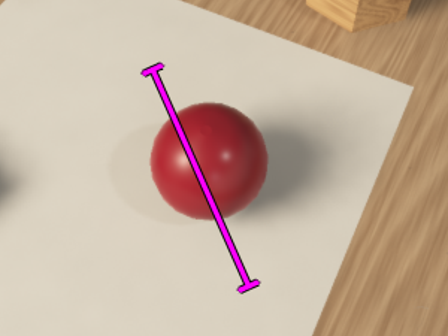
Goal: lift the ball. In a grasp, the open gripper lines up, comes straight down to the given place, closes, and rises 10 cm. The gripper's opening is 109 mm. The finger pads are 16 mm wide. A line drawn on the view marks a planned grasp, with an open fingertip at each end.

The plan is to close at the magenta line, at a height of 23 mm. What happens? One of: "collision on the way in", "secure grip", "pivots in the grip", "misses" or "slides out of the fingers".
secure grip
